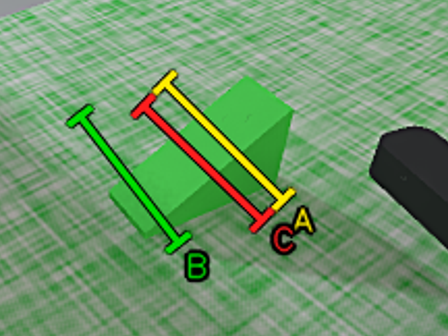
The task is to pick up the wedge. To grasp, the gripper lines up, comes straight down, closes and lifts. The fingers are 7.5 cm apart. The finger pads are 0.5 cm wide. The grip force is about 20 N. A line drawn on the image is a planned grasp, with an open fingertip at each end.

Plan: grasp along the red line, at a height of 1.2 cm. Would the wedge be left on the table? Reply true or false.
false
